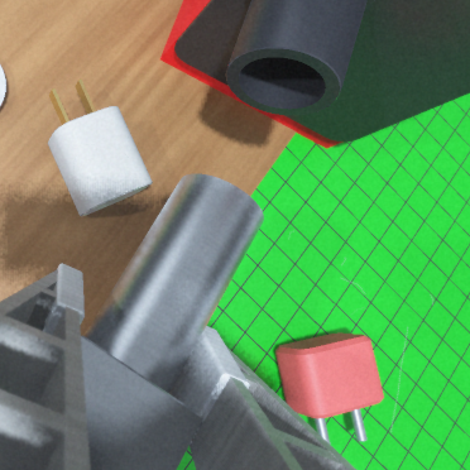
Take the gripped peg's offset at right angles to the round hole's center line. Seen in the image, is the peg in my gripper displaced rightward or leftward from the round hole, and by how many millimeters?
Leftward, 6 mm
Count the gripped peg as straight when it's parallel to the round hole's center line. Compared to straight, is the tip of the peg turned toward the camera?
No
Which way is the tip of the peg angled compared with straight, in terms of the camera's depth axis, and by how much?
Away from the camera, 5°
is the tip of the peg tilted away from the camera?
yes
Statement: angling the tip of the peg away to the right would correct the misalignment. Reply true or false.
false
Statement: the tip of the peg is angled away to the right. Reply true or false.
true
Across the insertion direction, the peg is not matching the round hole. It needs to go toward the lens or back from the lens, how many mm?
Back from the lens, 6 mm.
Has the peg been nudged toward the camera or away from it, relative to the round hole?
Toward it
